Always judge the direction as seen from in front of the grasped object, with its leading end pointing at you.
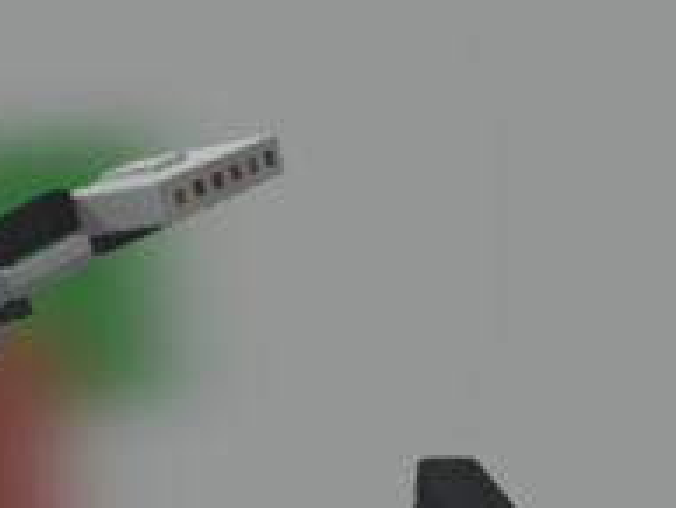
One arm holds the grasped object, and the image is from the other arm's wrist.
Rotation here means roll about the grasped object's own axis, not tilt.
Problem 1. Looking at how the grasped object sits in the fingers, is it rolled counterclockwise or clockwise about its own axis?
counterclockwise
